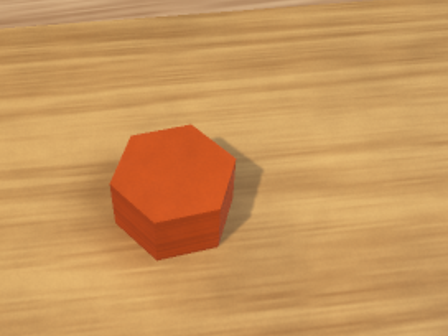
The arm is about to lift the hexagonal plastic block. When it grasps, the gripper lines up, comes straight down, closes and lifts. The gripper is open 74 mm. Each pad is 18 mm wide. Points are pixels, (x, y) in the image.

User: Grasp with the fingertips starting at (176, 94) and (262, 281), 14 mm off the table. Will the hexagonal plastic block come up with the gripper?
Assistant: Yes
